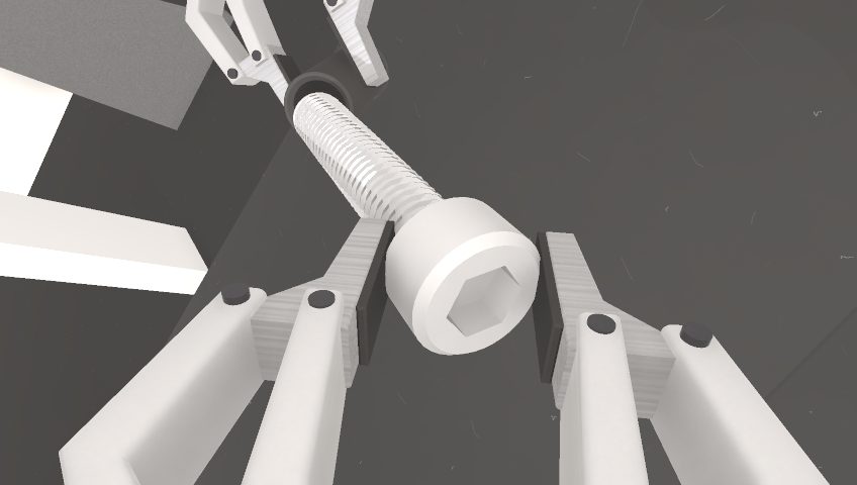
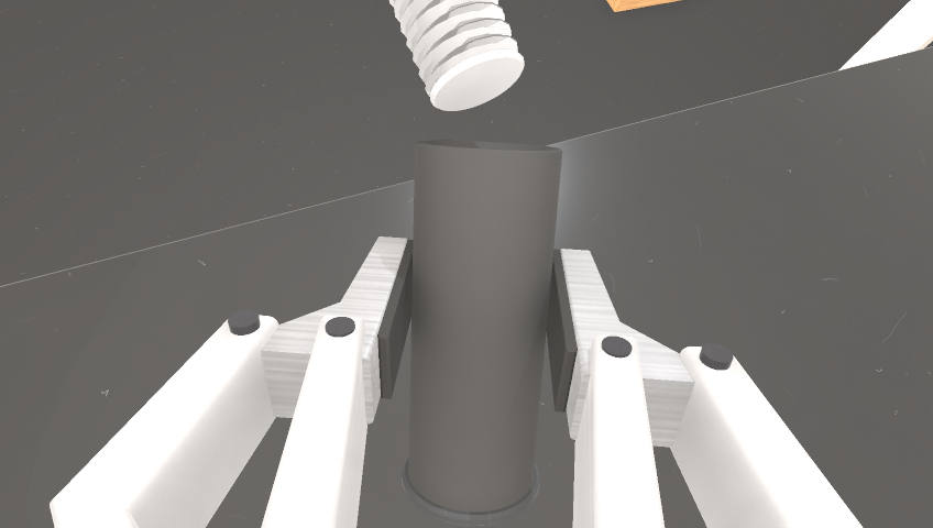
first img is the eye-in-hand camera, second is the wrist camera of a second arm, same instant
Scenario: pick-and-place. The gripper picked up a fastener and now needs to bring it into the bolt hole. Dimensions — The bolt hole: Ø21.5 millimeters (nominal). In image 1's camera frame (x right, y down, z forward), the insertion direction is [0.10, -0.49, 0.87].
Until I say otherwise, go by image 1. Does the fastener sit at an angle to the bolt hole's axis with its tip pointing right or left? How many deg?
left, 32°
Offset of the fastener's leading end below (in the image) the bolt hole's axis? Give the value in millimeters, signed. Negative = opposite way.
0.3
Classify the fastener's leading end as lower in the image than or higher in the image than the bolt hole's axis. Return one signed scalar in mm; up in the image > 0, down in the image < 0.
-0.3
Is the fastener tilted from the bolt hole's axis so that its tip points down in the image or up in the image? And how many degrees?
up, 4°
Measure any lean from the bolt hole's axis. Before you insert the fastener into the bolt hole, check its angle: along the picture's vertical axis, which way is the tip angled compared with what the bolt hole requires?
Up
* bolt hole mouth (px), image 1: (318, 108)
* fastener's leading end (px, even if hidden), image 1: (318, 117)
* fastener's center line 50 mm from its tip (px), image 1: (364, 169)
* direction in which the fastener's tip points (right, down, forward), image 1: [-0.45, -0.50, 0.74]
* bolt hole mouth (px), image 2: (488, 145)
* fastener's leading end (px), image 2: (478, 86)
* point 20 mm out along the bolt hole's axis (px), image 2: (494, 33)
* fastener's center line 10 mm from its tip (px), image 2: (459, 40)
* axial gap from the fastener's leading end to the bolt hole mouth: 10.9 mm
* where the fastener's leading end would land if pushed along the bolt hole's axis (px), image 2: (476, 143)
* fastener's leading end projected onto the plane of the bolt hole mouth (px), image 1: (326, 109)
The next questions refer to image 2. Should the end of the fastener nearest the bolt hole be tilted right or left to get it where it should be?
left
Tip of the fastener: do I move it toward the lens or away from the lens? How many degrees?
Away from the lens, 22°
